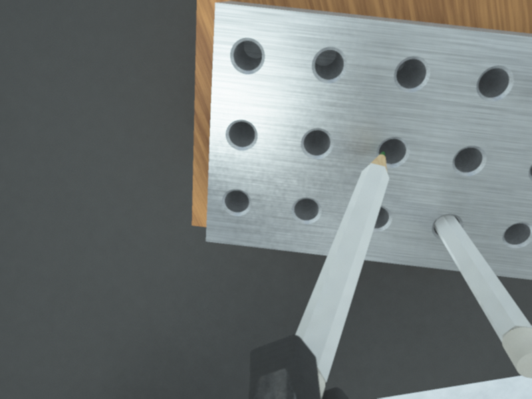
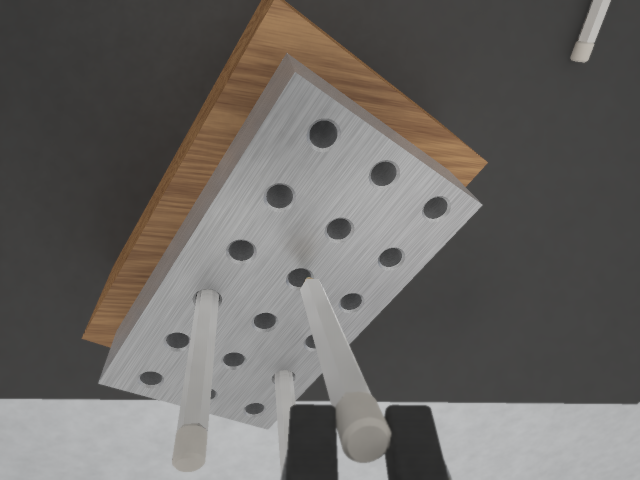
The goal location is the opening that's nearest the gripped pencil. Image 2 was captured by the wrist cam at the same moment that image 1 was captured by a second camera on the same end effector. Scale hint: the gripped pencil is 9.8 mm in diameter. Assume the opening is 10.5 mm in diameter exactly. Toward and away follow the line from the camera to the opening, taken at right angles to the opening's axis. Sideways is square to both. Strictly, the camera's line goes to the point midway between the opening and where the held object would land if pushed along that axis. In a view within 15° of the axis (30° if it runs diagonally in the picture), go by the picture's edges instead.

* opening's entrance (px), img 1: [393, 152]
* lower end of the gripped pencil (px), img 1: [383, 152]
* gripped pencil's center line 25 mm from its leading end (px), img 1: [370, 188]
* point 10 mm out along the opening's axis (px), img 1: [398, 161]
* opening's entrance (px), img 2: [300, 279]
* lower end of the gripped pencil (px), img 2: [307, 277]
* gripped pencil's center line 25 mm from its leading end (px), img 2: [314, 296]
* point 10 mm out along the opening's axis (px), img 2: [302, 293]
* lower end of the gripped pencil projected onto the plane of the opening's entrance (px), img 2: [306, 272]
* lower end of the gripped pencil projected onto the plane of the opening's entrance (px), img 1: [381, 149]
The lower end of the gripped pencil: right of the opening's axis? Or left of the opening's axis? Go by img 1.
left
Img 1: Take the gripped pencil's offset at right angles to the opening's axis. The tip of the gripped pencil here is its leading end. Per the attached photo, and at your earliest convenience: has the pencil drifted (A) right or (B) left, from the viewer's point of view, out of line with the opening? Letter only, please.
B
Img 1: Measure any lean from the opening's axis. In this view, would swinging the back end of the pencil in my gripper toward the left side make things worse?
Yes
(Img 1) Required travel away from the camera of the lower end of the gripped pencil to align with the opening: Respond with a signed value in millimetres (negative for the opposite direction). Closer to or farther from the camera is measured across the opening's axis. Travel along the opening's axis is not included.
+3
